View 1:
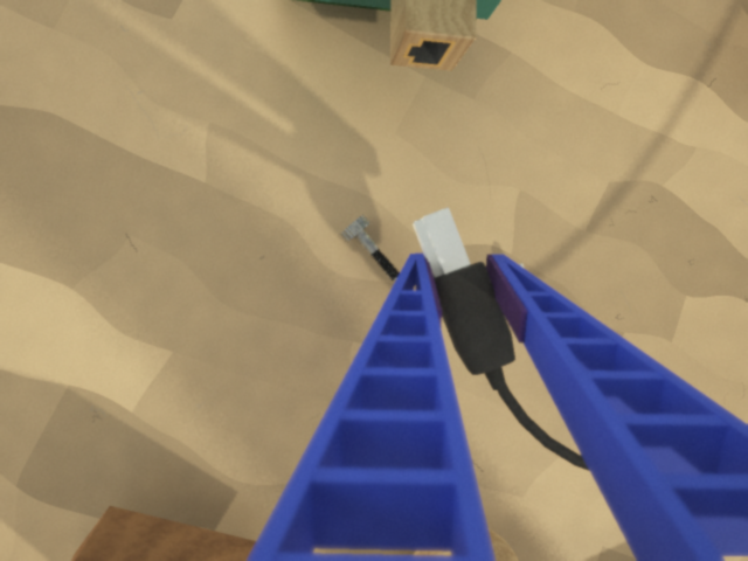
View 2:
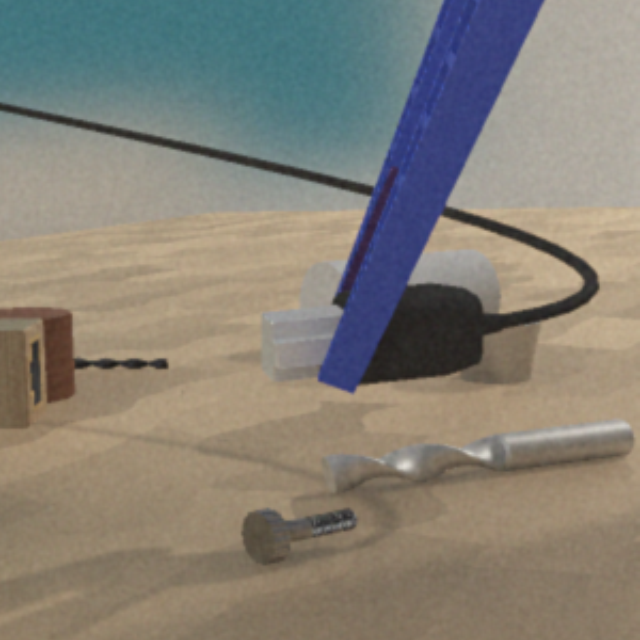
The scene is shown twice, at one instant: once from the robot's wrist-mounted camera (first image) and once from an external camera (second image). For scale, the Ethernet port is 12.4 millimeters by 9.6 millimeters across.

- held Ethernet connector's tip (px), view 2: (266, 347)
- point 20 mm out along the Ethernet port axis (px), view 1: (430, 126)
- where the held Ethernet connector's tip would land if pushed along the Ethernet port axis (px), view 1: (434, 45)
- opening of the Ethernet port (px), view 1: (430, 53)
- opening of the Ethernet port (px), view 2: (36, 372)
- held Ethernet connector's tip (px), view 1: (433, 215)

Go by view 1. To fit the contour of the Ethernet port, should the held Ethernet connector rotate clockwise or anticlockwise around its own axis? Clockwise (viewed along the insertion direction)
clockwise

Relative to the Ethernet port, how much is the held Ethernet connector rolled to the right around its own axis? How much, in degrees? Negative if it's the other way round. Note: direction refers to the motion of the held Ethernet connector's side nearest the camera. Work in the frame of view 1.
-11

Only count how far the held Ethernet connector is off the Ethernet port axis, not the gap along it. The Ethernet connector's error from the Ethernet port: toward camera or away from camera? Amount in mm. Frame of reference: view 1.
Toward camera, 4 mm.

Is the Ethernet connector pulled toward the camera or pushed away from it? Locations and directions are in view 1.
pulled
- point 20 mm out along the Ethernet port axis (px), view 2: (138, 371)
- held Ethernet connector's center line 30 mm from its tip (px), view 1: (476, 327)
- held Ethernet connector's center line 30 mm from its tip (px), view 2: (419, 331)

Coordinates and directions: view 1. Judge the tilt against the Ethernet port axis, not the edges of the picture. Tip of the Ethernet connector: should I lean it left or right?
Right.

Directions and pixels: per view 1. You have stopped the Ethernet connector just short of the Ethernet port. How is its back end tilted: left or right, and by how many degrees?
Right, 21°

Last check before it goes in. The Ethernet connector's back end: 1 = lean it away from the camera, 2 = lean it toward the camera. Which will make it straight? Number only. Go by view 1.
2

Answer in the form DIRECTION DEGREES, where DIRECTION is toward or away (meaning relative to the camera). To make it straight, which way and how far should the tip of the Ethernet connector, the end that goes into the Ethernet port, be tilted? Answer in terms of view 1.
away 4
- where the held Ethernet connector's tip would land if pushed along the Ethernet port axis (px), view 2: (34, 350)

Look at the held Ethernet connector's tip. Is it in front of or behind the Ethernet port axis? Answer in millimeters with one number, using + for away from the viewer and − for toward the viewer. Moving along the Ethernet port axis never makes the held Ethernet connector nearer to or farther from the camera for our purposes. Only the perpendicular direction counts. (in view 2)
-1

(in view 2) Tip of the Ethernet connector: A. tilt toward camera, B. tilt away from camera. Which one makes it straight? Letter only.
B

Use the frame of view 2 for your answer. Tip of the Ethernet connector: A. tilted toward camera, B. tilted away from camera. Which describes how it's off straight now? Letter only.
A
